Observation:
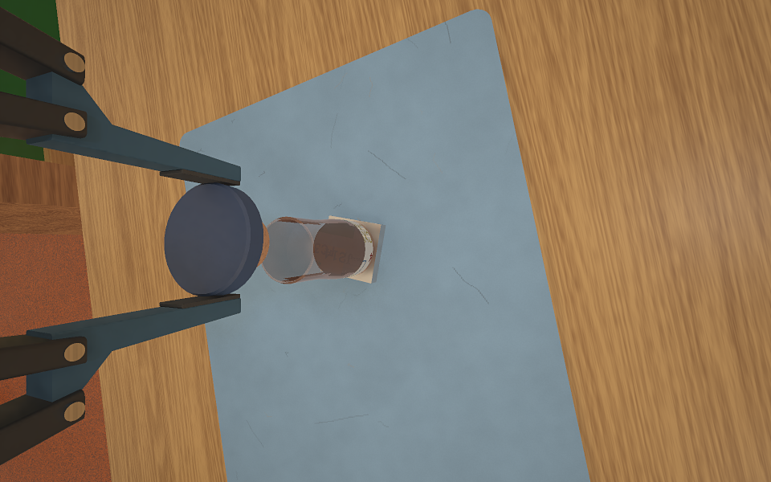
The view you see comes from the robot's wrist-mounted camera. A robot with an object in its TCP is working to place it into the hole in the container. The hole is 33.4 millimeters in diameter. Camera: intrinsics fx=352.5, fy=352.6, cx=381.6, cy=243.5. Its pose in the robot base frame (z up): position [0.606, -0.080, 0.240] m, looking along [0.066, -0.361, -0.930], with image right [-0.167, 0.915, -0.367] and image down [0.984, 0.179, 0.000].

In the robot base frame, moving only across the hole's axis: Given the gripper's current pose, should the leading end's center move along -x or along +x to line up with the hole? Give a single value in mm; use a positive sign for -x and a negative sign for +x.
-3.7
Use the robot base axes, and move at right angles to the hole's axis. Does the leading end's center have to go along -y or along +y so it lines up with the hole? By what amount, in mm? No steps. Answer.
+y, 0.1 mm
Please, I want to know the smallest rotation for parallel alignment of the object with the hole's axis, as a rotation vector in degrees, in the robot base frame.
[-1, 4, 0]
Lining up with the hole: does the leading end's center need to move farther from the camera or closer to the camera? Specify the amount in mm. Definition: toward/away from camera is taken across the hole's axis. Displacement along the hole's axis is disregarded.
farther, 0.6 mm
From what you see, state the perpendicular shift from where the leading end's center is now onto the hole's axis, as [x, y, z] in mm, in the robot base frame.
[3.7, 0.1, 0.0]
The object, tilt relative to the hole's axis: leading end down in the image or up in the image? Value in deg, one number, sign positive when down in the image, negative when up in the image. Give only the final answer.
4.5
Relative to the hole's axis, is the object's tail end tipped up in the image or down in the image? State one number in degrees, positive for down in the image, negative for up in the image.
-4.5
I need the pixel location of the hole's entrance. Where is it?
(285, 250)
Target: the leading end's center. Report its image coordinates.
(247, 243)
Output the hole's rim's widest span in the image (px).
63 px
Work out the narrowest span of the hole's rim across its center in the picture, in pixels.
52 px
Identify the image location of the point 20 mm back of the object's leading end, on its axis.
(211, 239)
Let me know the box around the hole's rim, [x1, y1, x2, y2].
[260, 219, 312, 281]
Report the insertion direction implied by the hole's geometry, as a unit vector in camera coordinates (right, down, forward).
[0.37, 0.00, 0.93]
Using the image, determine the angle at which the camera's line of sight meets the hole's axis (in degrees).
36.9 degrees
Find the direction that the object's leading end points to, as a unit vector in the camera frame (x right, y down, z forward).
[0.37, 0.08, 0.93]
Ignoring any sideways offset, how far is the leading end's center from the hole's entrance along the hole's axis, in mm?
28.4 mm
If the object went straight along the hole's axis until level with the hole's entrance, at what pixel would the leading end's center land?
(286, 243)
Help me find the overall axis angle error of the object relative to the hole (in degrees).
4.5 degrees
